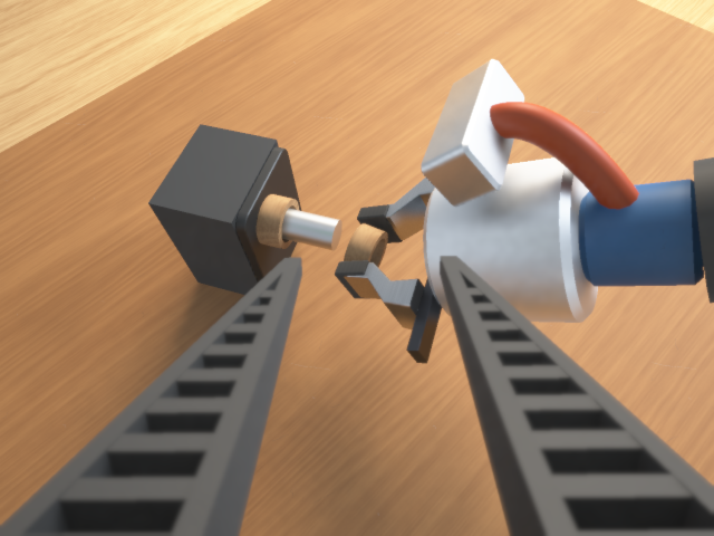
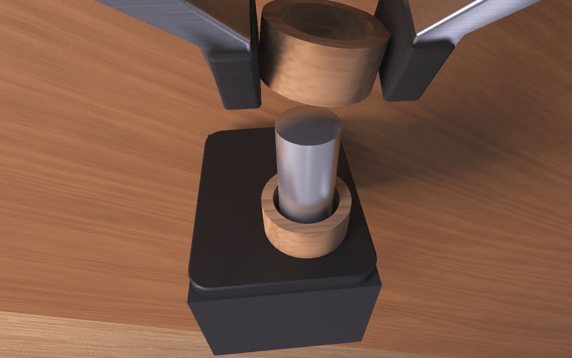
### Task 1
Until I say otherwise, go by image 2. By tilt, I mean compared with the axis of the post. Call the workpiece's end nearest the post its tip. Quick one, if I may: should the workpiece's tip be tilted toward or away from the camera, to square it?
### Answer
Away
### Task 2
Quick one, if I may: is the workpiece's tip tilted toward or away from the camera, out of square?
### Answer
Toward
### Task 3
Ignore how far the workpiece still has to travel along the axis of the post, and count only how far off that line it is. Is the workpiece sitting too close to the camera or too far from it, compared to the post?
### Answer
Too far
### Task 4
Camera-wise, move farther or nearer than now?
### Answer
Nearer
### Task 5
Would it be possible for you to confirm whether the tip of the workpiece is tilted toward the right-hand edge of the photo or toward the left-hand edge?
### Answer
It is tilted toward the left-hand edge.
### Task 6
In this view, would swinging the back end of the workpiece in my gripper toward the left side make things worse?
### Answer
No
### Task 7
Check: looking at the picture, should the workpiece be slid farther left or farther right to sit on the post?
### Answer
Farther left
